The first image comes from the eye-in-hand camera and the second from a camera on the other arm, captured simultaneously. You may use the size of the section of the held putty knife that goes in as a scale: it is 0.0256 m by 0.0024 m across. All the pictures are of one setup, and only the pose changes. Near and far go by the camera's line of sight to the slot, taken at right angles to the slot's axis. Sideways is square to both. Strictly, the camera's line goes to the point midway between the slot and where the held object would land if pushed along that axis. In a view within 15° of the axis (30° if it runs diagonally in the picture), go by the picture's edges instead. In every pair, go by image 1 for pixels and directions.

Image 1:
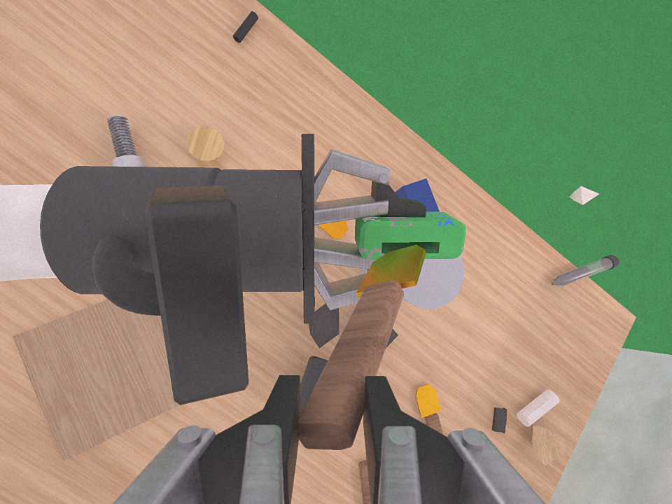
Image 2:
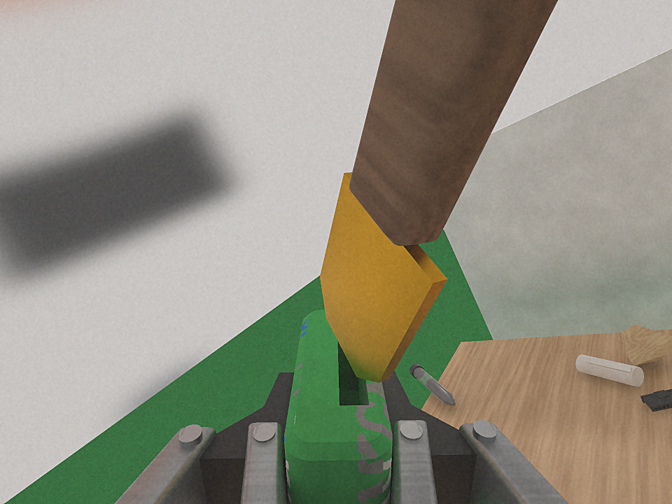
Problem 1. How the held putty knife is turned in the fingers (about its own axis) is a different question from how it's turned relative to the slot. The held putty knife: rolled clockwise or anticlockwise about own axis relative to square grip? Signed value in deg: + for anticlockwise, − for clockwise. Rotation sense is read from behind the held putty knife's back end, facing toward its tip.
+29

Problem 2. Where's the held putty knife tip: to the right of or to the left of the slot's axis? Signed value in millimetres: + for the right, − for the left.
-6.6
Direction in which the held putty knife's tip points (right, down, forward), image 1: [0.35, -0.47, 0.81]

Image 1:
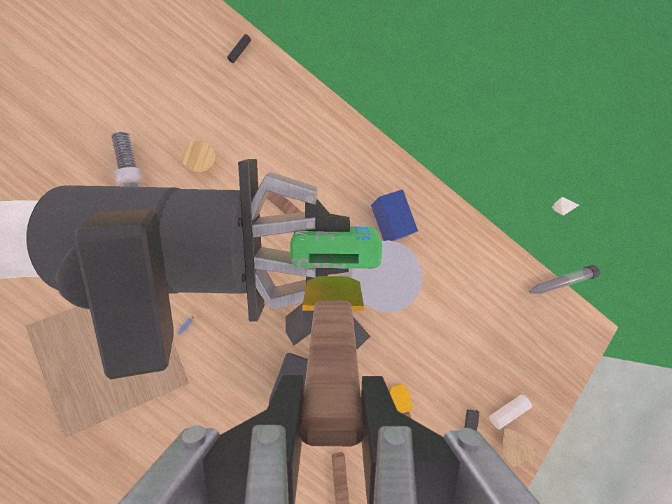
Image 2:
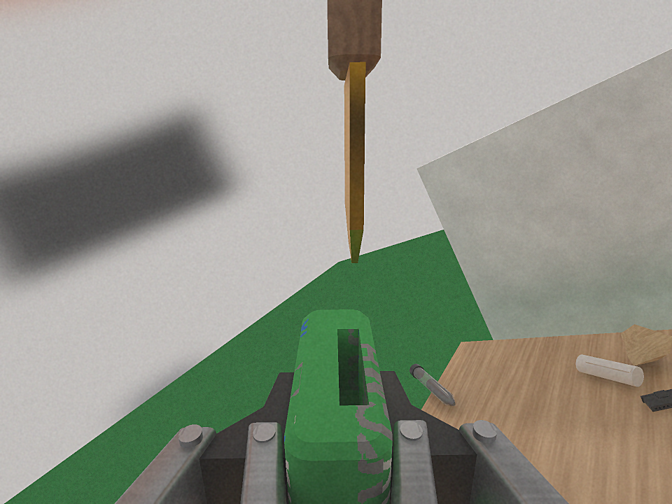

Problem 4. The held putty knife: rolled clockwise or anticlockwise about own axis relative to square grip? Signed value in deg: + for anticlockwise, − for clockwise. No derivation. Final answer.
0

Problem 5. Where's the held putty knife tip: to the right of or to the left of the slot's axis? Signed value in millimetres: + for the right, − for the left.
0.0
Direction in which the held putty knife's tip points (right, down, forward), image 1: [0.00, -0.32, 0.95]

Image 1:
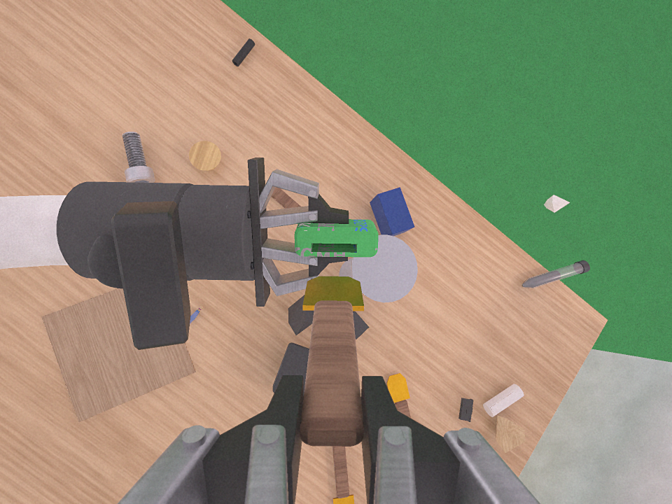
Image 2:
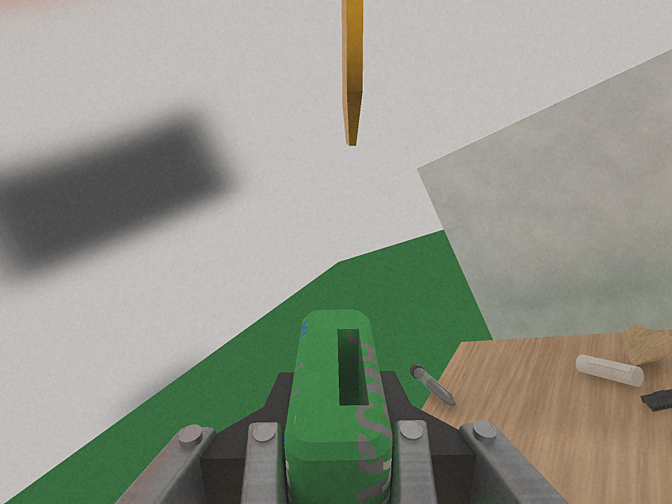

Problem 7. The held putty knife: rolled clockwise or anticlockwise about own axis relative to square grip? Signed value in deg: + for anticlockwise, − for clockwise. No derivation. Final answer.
0

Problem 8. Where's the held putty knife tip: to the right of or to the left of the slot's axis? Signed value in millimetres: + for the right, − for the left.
0.0
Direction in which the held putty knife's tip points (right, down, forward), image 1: [0.00, -0.32, 0.95]

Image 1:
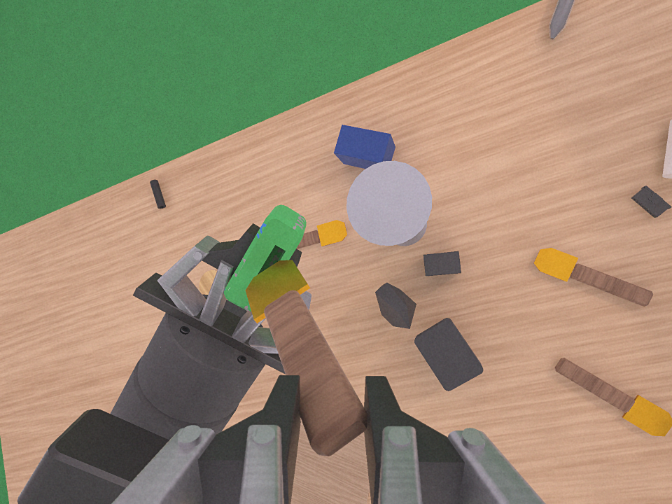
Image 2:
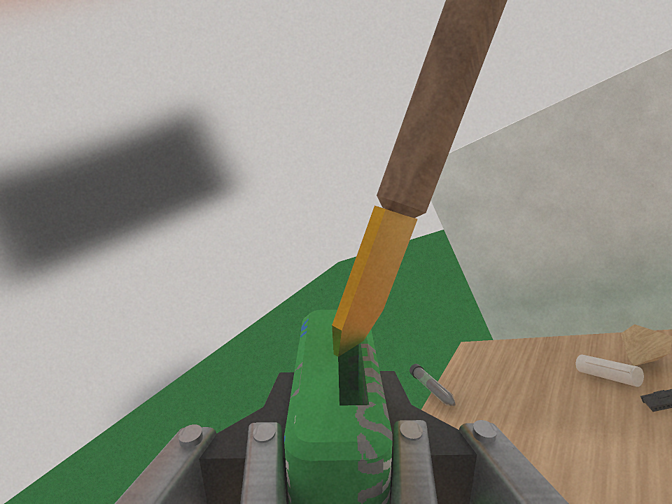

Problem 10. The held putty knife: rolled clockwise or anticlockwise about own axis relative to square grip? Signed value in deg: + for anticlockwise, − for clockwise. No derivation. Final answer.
+28

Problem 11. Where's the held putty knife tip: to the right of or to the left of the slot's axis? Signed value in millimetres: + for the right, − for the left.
0.0
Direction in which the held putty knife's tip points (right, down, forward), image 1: [-0.35, -0.36, 0.86]
